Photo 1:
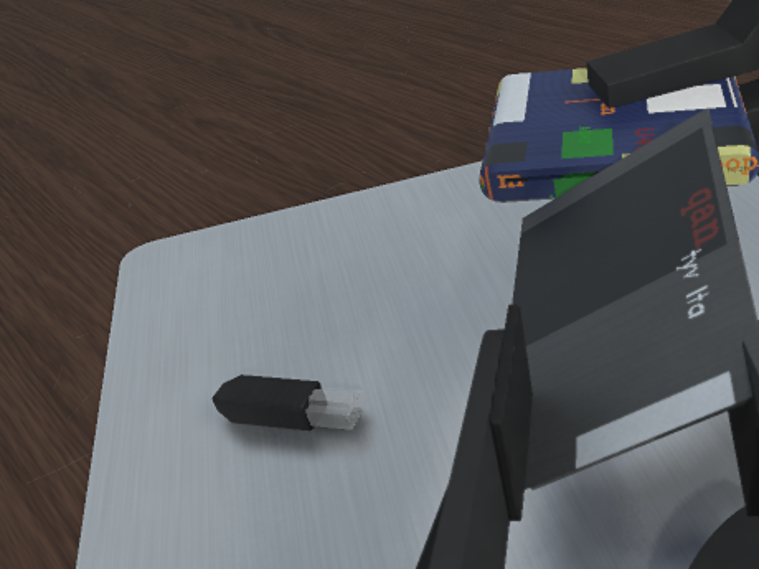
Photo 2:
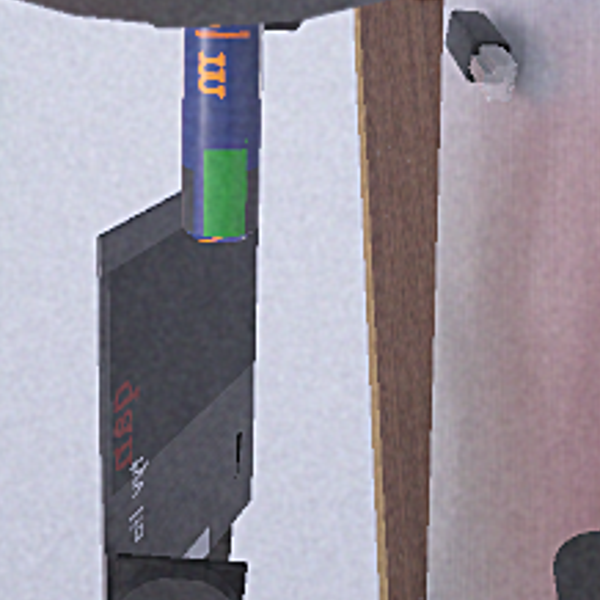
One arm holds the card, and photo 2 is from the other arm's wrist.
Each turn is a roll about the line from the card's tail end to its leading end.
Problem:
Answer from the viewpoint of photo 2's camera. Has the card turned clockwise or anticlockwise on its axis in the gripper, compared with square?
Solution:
clockwise

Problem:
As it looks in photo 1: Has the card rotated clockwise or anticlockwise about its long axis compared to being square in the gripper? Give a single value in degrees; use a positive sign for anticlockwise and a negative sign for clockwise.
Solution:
32

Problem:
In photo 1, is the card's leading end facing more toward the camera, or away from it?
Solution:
away

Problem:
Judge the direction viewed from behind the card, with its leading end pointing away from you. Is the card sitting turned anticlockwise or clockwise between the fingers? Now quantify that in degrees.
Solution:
anticlockwise, 32°

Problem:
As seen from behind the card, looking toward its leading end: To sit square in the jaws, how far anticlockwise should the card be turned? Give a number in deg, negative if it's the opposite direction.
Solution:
-32
